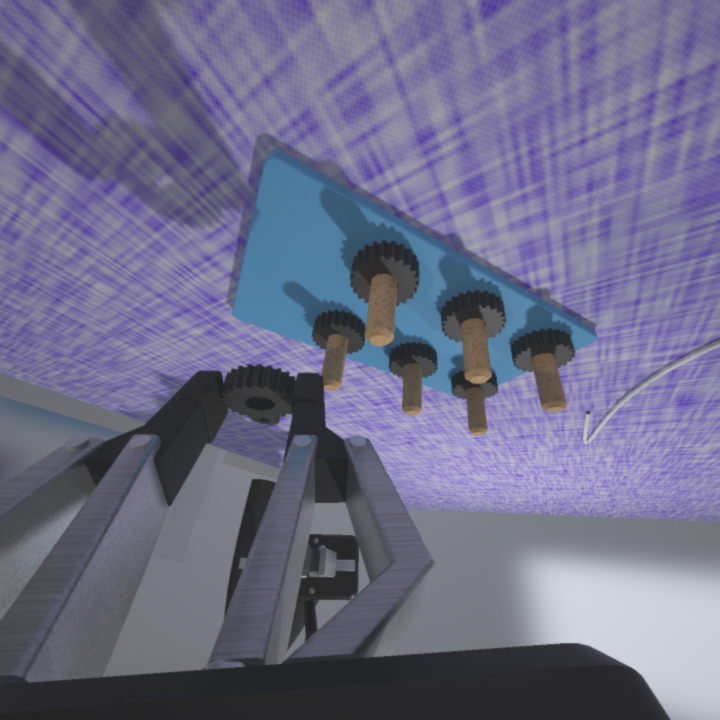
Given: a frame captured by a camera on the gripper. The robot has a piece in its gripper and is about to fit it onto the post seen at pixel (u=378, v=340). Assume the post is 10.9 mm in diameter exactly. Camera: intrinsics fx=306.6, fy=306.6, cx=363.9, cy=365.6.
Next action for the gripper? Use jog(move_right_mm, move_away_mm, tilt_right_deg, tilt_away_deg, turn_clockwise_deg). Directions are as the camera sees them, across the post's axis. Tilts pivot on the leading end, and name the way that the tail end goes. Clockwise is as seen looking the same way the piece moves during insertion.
jog(40.3, -29.3, -7, 5, 0)
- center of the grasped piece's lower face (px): (263, 383)
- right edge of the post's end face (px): (387, 342)
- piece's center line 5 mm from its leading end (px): (261, 394)
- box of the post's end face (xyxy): [369, 335, 388, 346]
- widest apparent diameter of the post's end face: 19 px
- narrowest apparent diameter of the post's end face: 11 px
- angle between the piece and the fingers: 29.1 deg
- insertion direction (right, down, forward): [0.10, -0.86, 0.51]
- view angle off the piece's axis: 60.5 deg
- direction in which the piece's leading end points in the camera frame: [-0.04, -0.83, 0.55]
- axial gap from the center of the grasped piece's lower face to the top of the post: 12 mm
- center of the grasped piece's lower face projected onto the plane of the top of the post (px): (270, 358)
